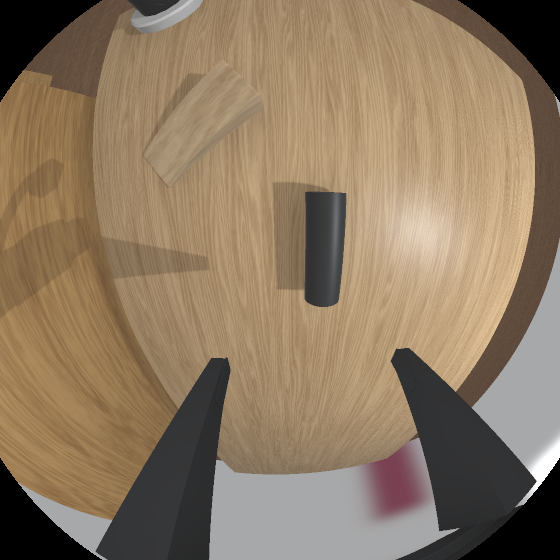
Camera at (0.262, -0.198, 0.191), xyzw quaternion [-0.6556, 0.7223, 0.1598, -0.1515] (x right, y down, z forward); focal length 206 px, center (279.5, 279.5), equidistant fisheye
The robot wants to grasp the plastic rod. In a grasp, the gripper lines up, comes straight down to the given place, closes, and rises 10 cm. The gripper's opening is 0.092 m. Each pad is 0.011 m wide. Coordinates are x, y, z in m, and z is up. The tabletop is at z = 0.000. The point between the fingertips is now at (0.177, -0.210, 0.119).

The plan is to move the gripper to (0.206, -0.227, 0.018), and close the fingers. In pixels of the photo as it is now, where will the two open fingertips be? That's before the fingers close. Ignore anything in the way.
(264, 250) and (365, 250)

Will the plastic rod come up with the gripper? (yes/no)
yes

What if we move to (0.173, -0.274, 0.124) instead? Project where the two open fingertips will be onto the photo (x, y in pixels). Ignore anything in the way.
(352, 366) and (467, 342)

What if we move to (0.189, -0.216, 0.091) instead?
(242, 315) and (387, 310)

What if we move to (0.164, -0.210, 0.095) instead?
(240, 349) and (375, 343)

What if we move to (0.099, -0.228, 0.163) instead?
(278, 476) and (402, 455)

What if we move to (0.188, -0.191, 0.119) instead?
(190, 349) and (366, 347)

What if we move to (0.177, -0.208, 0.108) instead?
(229, 350) and (384, 343)

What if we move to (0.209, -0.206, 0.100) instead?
(215, 294) and (384, 291)
